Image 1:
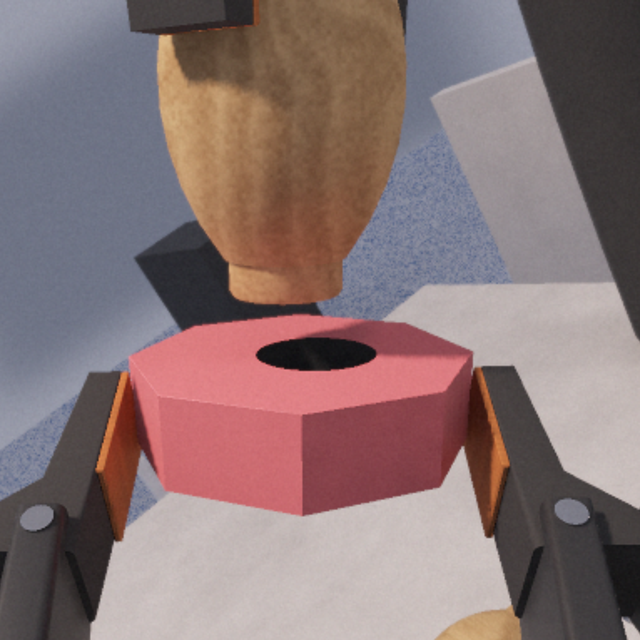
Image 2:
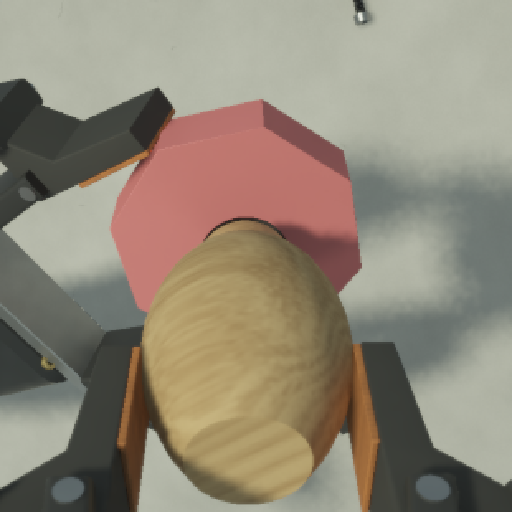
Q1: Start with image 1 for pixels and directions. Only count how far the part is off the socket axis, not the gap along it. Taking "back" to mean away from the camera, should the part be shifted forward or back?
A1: forward
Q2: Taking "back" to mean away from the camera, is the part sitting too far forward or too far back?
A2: too far back
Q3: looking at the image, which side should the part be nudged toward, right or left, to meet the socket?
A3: right
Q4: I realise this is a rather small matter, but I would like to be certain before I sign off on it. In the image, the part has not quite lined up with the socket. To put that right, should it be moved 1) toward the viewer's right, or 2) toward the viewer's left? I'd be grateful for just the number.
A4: 1
